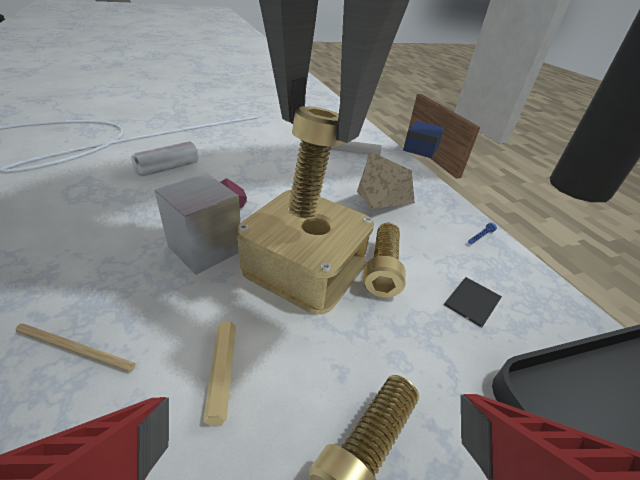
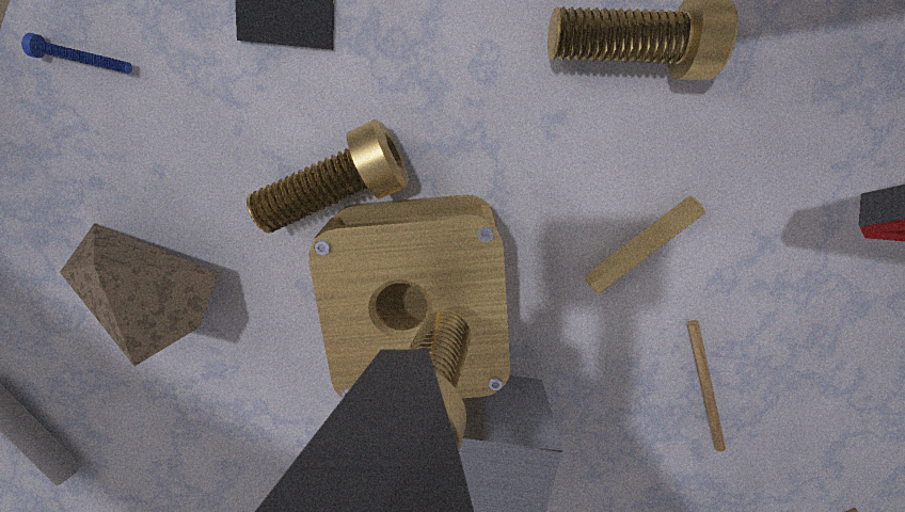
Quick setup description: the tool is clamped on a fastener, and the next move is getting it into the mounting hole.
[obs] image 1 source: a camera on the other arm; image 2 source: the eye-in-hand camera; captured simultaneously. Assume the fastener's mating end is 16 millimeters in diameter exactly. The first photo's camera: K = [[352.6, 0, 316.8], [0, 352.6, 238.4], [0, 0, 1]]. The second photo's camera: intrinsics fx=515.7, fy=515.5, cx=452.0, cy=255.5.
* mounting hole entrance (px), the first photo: (316, 223)
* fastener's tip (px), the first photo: (301, 212)
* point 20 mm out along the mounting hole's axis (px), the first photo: (319, 195)
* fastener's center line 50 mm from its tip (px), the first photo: (320, 119)
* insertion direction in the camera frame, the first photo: [-0.08, 0.77, 0.63]
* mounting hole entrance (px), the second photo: (400, 309)
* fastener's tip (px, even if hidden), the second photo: (446, 332)
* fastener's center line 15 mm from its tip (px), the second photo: (436, 356)
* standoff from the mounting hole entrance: 16 mm
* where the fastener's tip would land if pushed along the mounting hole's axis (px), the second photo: (446, 309)
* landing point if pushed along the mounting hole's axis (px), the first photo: (300, 235)

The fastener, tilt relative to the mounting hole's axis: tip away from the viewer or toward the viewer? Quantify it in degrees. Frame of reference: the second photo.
0 degrees

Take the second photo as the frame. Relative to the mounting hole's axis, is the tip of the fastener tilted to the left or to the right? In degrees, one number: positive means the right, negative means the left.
10
